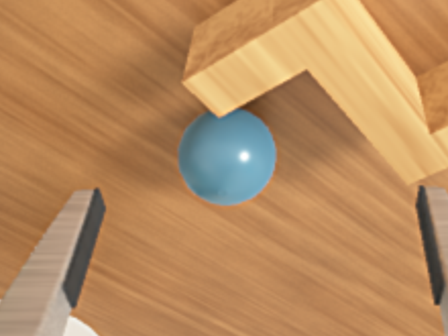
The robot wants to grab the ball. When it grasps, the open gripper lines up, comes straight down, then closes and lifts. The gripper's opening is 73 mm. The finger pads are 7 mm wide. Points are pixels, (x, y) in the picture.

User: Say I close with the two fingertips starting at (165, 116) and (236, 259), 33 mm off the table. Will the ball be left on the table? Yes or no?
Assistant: Yes
